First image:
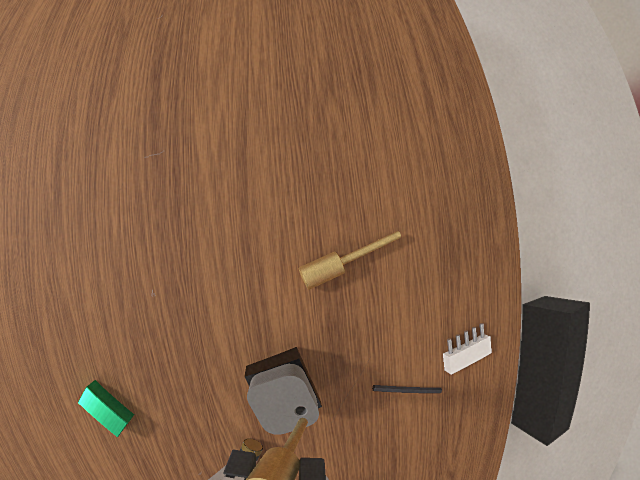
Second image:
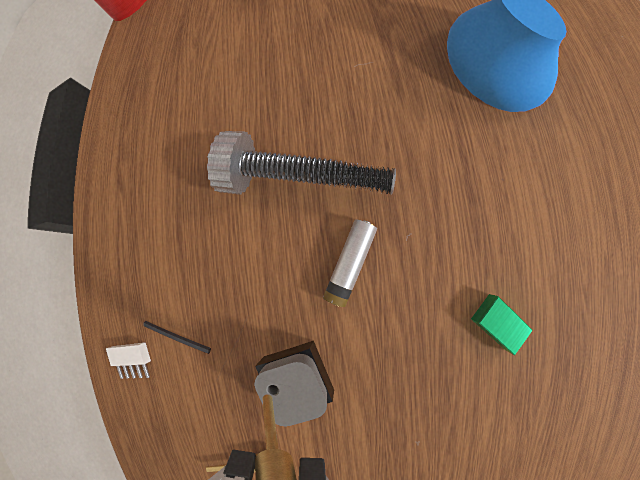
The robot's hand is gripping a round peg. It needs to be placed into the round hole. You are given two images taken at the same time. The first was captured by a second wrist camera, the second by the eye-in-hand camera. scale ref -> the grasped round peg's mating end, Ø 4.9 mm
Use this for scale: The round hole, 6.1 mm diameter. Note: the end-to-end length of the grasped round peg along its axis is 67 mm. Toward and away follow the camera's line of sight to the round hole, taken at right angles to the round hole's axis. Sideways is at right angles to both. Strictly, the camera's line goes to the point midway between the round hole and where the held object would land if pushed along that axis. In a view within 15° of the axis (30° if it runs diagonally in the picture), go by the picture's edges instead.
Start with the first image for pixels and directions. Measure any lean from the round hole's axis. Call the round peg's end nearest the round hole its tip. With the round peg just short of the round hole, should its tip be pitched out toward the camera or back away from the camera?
Out toward the camera

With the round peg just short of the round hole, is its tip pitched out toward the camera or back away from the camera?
Back away from the camera

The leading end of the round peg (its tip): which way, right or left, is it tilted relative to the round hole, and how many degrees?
Right, 13°

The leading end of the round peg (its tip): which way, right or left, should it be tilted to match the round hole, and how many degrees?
Left, 13°
